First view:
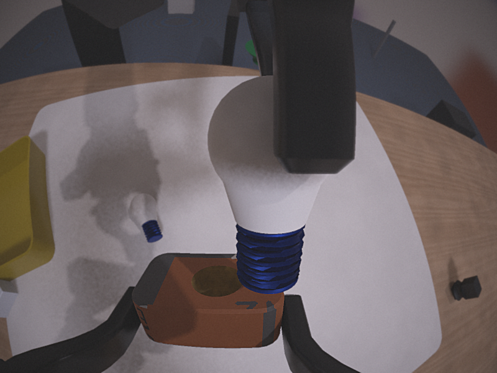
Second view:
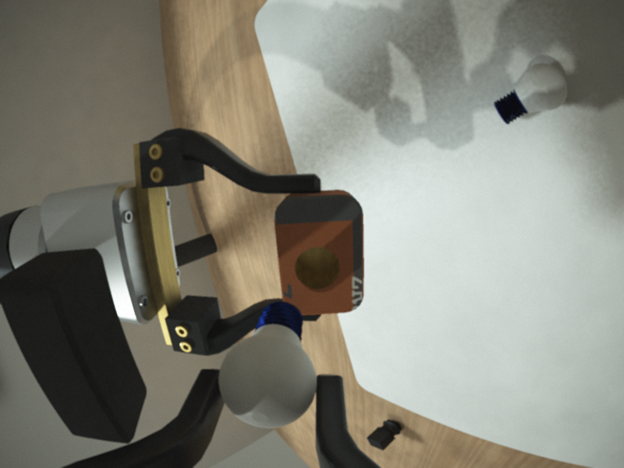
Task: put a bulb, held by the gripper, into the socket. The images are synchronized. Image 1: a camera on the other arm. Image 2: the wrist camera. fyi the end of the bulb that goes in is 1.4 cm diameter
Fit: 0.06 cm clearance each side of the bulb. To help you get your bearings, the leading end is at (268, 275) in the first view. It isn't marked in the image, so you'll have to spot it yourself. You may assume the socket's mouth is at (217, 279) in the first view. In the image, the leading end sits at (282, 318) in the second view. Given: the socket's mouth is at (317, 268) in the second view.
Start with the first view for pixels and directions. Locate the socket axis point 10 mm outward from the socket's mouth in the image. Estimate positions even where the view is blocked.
(214, 250)
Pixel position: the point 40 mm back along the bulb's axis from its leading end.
(272, 80)
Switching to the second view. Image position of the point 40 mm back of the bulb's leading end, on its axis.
(260, 415)
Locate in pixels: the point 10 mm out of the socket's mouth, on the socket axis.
(317, 280)
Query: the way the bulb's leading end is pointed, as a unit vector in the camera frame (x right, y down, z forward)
[0.03, -0.26, 0.97]
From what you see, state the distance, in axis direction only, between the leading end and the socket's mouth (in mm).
10 mm
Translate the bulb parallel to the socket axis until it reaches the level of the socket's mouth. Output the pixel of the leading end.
(285, 303)
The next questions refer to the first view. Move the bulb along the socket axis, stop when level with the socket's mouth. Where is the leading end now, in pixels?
(266, 307)
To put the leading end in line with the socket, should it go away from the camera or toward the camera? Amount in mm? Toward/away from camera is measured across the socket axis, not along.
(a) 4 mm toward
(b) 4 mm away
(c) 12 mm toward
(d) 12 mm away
d
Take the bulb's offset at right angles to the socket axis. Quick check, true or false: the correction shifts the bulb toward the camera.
False
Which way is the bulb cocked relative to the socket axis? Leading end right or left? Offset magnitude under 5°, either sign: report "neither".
neither
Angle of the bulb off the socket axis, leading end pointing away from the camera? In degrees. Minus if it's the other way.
0
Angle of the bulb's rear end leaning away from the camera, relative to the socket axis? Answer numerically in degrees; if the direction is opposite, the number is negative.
0
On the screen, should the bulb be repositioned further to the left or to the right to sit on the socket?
It should be repositioned further to the left.
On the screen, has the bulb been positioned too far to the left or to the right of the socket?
It has been positioned too far to the right.
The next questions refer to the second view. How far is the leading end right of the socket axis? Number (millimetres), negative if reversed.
-9
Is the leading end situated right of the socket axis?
No
